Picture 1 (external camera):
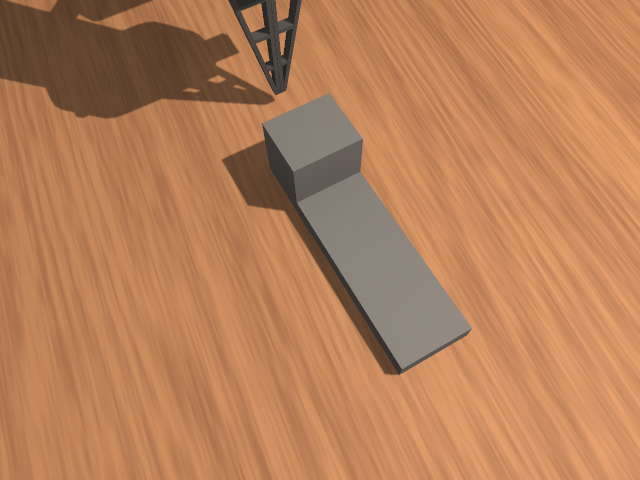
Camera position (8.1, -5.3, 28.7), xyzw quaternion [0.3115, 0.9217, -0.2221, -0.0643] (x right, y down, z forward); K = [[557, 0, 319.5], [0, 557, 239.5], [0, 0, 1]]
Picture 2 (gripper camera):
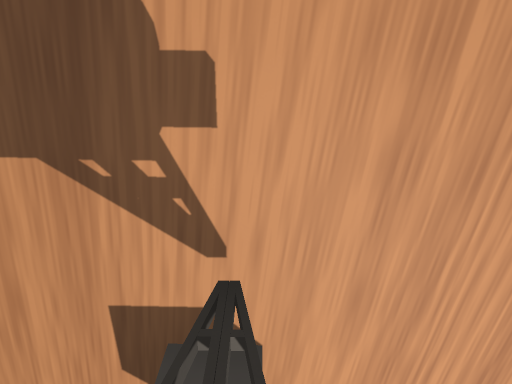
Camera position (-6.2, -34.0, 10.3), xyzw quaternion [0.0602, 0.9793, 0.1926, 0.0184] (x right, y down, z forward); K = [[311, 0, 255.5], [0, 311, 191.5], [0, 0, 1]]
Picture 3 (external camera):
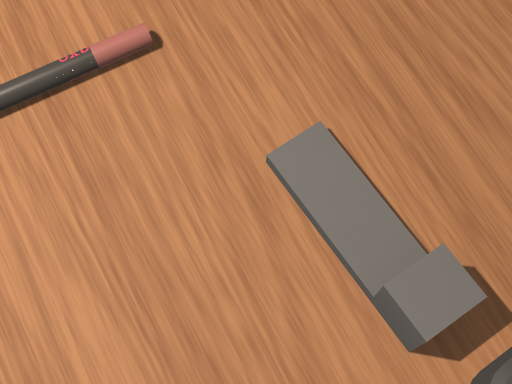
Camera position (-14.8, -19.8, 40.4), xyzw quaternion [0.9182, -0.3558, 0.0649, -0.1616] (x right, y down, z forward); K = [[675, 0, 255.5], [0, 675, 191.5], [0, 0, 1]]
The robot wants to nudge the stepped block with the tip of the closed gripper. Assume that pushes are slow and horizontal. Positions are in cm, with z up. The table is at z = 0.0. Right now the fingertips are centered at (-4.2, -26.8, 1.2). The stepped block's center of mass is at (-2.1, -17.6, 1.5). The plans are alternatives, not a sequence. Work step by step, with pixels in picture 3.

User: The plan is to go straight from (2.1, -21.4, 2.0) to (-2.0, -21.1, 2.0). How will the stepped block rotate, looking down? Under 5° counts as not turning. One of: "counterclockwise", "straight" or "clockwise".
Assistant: Center of mass: (386, 255)
Path: (484, 253) to (433, 296)
Looking along the push, its line passes 3.5 cm left of the center of mass.
Pushing on the left turns it clockwise.
Answer: clockwise

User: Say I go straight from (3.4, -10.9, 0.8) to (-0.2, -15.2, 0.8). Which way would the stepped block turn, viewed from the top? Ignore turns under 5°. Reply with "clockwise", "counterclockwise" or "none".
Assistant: Center of mass: (386, 255)
Path: (368, 128) to (377, 211)
Looking along the push, its line passes 0.2 cm right of the center of mass.
The fingertip meets that side 58° from head-on, so it slides along it, and the force ends up right of the center of mass.
That turns it counterclockwise.
Answer: counterclockwise
